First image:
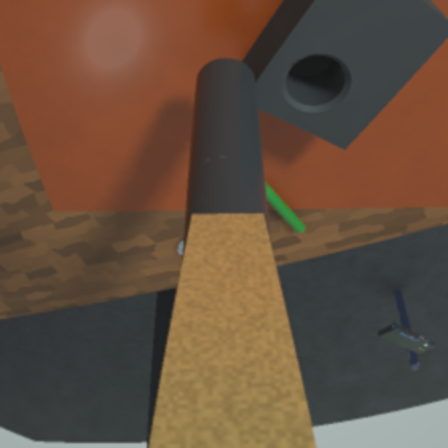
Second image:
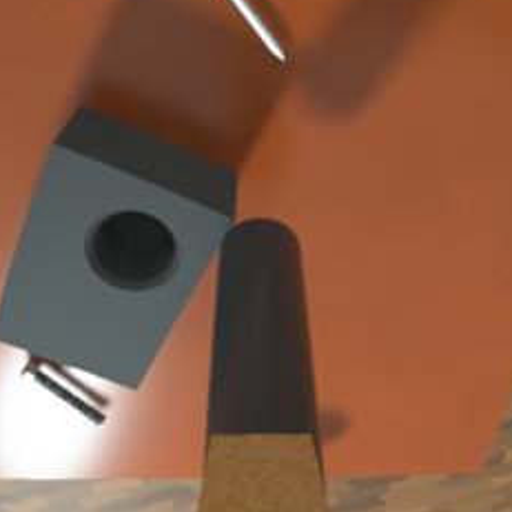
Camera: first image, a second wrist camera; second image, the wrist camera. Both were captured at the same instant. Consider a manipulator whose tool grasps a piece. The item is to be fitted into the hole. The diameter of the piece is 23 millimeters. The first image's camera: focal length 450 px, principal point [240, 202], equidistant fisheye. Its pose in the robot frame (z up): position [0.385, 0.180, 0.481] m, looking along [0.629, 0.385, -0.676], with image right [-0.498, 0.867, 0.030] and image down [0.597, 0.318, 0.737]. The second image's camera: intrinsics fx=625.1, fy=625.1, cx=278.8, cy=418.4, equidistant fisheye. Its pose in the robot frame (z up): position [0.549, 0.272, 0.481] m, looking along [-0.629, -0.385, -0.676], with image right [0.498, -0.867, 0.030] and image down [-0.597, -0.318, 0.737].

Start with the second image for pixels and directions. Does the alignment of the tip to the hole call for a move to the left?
yes
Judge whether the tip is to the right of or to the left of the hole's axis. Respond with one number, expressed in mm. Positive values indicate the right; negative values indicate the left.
+36
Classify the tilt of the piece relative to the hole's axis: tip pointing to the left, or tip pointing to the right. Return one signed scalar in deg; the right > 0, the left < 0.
0
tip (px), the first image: [225, 83]
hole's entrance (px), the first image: [316, 84]
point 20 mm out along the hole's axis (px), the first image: [325, 113]
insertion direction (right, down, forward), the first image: [-0.03, -0.74, 0.68]
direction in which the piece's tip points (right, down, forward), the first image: [-0.03, -0.74, 0.68]
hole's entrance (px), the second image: [132, 251]
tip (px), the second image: [260, 253]
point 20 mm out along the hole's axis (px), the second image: [121, 292]
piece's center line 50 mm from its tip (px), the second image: [262, 376]
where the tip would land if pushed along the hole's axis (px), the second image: [260, 250]
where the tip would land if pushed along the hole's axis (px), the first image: [225, 81]
